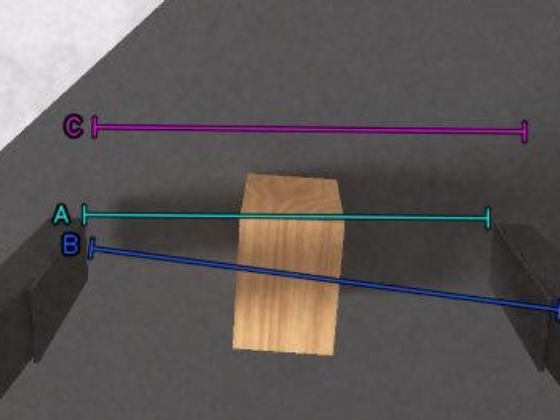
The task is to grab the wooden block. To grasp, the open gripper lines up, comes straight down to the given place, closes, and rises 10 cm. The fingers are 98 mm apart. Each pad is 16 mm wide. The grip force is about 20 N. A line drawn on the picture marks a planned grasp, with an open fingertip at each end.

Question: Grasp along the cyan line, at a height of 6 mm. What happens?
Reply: It's held firmly, and lifts cleanly.
